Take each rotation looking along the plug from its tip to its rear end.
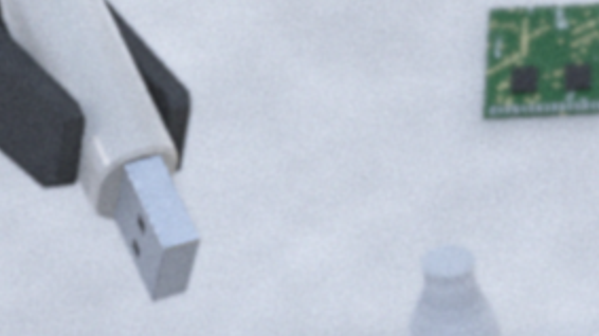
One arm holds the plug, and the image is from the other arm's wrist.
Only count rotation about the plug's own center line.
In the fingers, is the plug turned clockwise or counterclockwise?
Counterclockwise
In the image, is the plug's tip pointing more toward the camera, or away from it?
Toward
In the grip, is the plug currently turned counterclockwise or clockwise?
Counterclockwise
